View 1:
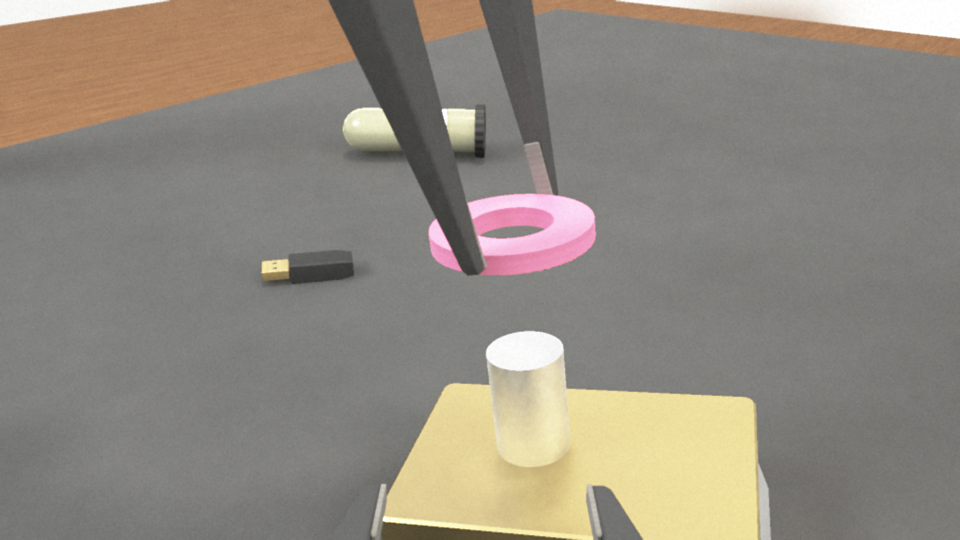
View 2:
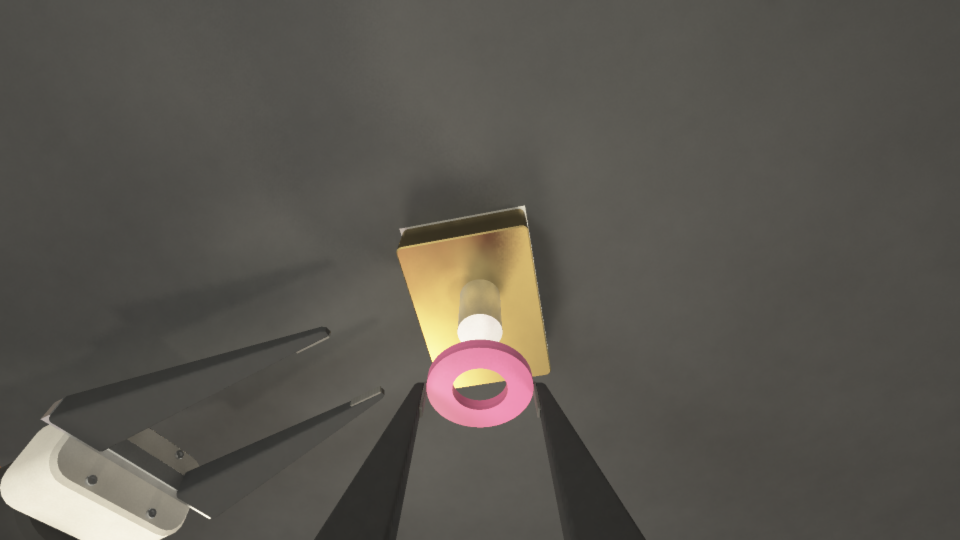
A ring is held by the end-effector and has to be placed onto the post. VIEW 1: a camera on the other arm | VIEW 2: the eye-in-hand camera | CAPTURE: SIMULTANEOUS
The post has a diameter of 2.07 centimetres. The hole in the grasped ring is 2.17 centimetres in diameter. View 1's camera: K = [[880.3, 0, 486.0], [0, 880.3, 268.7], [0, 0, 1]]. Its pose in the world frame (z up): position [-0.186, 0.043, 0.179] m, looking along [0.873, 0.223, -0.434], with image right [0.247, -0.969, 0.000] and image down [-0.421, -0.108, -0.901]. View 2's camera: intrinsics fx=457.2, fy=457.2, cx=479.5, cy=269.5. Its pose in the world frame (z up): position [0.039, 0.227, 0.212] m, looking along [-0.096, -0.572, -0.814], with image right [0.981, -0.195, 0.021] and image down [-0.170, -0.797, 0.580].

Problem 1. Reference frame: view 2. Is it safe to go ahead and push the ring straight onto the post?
Yes. It's lined up and straight, so slide it straight on.
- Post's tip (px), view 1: [524, 350]
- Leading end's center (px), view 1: [512, 241]
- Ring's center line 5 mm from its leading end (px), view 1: [511, 223]
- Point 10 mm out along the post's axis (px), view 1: [521, 317]
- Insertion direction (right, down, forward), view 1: [0.10, 0.91, 0.41]
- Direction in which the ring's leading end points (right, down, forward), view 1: [0.10, 0.91, 0.40]
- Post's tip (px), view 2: [479, 332]
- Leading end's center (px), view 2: [479, 380]
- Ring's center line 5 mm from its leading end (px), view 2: [480, 389]
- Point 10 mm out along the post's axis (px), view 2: [479, 346]
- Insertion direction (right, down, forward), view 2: [0.00, -0.49, 0.87]
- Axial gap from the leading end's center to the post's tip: 32 mm
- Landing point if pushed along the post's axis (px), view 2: [479, 332]
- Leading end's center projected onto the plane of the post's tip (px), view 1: [523, 350]
